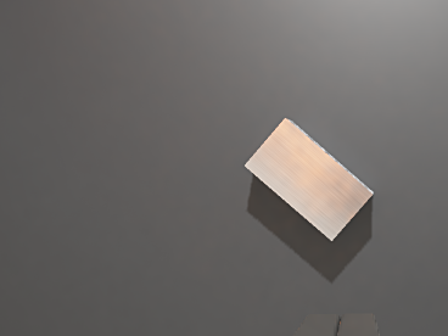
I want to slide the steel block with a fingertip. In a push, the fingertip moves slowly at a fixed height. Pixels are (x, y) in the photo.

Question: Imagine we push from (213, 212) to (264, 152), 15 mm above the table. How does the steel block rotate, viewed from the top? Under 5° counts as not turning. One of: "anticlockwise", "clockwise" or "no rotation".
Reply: clockwise
